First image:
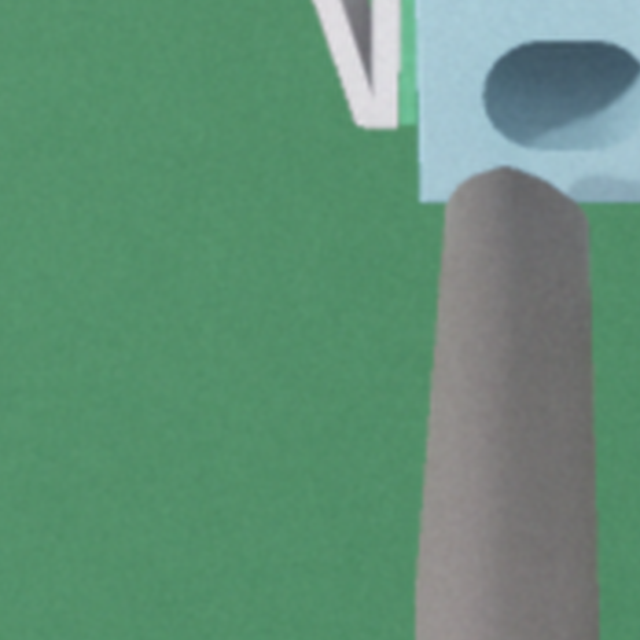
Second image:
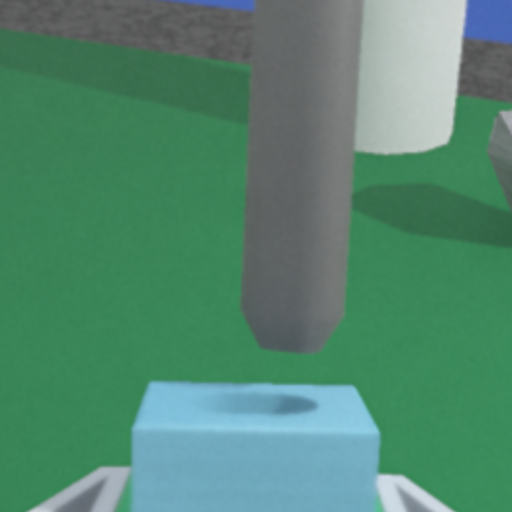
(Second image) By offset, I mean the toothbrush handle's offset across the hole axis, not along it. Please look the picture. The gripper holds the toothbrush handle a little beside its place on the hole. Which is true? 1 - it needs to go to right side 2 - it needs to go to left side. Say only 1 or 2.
2
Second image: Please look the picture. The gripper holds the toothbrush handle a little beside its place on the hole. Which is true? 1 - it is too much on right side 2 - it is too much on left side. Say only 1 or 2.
1
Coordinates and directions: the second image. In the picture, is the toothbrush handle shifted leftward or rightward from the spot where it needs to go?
It's shifted rightward.
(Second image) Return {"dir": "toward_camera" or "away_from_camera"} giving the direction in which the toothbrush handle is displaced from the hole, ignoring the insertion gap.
{"dir": "away_from_camera"}
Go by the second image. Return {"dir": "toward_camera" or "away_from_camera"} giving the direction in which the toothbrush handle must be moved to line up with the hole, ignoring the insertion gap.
{"dir": "toward_camera"}
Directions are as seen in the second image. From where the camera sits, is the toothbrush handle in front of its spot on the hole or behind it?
behind
